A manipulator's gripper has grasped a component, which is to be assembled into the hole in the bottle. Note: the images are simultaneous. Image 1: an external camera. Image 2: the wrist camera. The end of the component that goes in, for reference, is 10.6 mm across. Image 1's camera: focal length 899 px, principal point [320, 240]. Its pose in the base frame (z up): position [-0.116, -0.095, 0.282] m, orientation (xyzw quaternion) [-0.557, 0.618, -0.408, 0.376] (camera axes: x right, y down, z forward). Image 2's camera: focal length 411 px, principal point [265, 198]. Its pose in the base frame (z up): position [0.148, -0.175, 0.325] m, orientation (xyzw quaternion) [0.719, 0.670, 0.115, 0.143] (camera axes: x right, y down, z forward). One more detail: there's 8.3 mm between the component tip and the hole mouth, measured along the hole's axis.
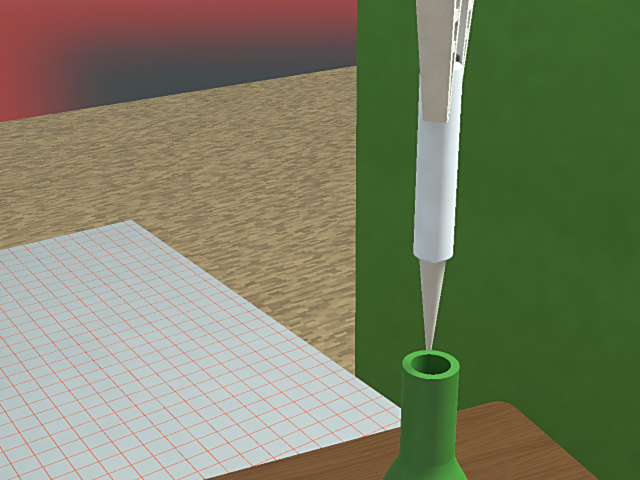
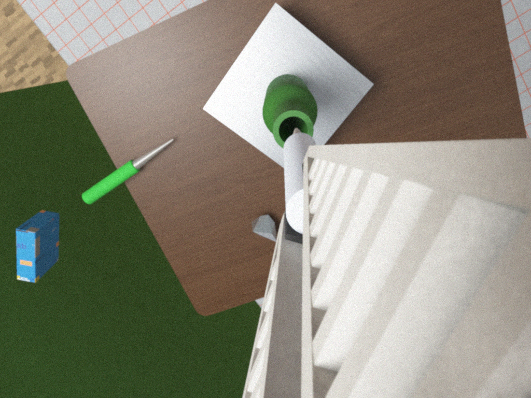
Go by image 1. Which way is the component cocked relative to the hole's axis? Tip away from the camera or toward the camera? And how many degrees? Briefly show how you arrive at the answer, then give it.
If it were straight, the component would be seen about 61° from end-on
It's seen about 61° from end-on
Its back end leans 61 - 61 = 0°
=> 0°
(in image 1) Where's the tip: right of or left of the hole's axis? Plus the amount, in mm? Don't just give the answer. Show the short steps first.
Tip at [428, 349], hole at [430, 364]
Gap along the axis ≈ 8.3 mm
Pushed straight in, it lands at [428, 367]
Its miss has a component of 2.7 px left
Scale that way ≈ 2.49 px/mm
Offset = 2.7 / 2.49 = 1.1 mm
=> left, 1.1 mm
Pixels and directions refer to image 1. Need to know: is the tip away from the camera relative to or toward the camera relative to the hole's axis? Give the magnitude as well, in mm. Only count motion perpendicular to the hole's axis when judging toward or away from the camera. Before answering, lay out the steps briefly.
Tip at [428, 349], hole at [430, 364]
Gap along the axis ≈ 8.3 mm
Pushed straight in, it lands at [428, 367]
Its miss has a component of 3.1 px toward the camera
Scale that way ≈ 1.26 px/mm
Offset = 3.1 / 1.26 = 2.5 mm
=> toward, 2.5 mm
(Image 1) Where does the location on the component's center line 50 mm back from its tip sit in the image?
[433, 233]
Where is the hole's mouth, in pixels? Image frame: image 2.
[293, 130]
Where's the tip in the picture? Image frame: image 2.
[296, 129]
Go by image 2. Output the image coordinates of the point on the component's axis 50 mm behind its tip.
[301, 154]
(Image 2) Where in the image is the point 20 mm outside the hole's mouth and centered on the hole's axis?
[294, 138]
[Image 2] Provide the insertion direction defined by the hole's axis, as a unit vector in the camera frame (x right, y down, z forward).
[0.03, -0.36, 0.93]
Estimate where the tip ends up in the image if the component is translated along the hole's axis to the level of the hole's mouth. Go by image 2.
[295, 126]
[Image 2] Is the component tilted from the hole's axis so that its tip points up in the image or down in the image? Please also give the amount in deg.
0°
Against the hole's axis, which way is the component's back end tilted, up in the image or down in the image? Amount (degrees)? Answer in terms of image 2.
0°
